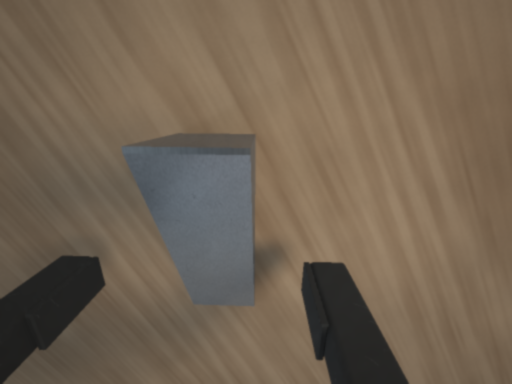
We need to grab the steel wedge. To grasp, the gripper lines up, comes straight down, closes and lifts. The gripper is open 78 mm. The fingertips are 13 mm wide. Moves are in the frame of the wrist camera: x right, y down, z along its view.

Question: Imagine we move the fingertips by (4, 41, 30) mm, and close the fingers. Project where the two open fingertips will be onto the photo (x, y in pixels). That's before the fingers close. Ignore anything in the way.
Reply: (148, 328) and (297, 333)

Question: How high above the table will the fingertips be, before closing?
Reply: 20 mm

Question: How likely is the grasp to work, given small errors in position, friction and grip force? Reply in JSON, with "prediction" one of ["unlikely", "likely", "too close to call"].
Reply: {"prediction": "unlikely"}

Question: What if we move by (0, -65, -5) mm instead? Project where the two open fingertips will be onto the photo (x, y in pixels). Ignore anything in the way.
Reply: (93, 99) and (305, 101)

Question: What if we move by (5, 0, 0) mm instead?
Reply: (115, 270) and (314, 275)

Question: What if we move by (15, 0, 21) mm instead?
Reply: (162, 255) and (323, 259)

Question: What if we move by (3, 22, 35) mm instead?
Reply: (151, 287) and (294, 291)

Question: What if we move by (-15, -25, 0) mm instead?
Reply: (65, 206) and (263, 210)
